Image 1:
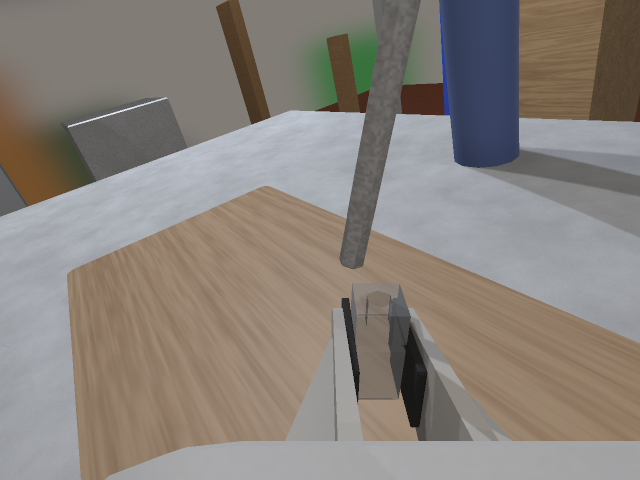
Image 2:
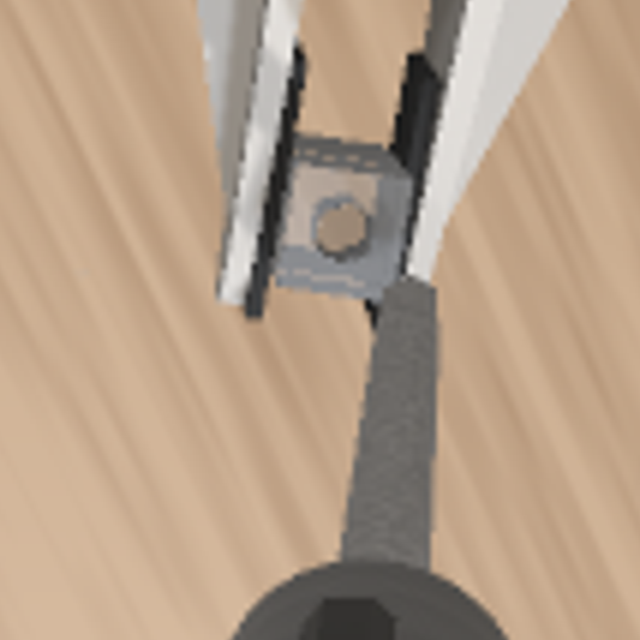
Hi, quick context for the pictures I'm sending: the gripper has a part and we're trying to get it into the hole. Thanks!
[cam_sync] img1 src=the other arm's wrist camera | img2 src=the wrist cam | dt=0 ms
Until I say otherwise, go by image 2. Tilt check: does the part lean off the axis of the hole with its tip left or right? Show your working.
Tip at (410, 302)
50 mm back along its center line: (391, 486)
If it were straight, that would be at (511, 471)
The difference has a component of 117.4 px left
At about 16.72 px/mm, that's 117.4 / 16.72 = 7.0 mm
Its tail end leans asin(7.0 / 50) = 8° that way, so its tip points right
So: Right
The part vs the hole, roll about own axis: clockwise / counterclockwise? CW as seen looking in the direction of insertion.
Counterclockwise
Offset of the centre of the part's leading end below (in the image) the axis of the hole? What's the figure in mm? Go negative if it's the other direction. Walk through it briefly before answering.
Tip at (410, 302), hole at (344, 234)
Gap along the axis ≈ 5.6 mm
Pushed straight in, it lands at (402, 289)
Its miss has a component of 54.3 px down in the image
Scale that way ≈ 11.63 px/mm
Offset = 54.3 / 11.63 = 4.7 mm
So: +4.7
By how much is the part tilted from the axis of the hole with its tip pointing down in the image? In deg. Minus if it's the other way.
-1
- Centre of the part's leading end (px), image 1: (350, 263)
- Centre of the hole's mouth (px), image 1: (379, 298)
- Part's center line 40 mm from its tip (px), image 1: (395, 37)
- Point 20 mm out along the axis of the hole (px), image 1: (388, 204)
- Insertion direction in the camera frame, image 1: [0.00, 0.89, 0.46]
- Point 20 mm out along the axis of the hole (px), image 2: (369, 279)
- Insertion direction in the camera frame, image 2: [0.07, -0.23, 0.97]
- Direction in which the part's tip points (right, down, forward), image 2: [0.21, -0.25, 0.95]
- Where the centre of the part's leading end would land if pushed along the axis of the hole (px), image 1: (349, 286)
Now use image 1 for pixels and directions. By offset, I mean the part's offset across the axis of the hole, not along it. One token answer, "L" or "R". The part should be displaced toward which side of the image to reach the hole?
R
